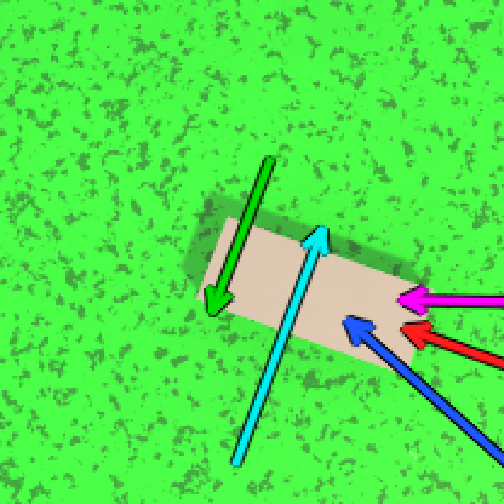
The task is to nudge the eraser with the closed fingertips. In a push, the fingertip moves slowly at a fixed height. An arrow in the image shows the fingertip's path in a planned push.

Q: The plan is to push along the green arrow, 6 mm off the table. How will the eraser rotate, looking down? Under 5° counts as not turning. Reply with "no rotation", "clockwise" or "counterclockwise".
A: counterclockwise
